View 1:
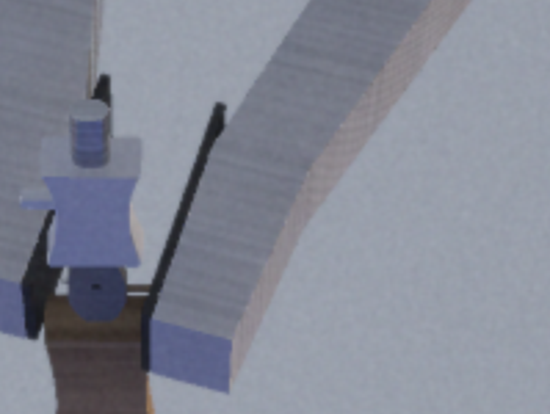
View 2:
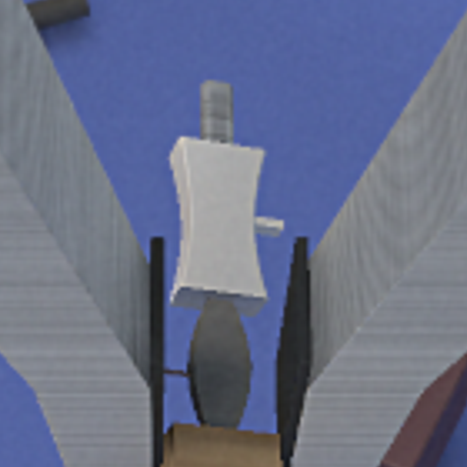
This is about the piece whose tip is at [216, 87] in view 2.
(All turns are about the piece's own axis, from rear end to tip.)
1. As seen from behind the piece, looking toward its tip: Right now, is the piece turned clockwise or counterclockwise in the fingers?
clockwise

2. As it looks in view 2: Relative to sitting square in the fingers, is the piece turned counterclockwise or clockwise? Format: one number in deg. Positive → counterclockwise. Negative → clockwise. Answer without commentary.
-16

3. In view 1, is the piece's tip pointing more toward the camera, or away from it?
toward

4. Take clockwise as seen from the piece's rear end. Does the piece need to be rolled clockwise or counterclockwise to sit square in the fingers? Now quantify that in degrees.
counterclockwise, 16 degrees

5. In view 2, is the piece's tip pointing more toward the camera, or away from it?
away

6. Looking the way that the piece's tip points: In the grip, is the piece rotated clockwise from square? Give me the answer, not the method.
yes
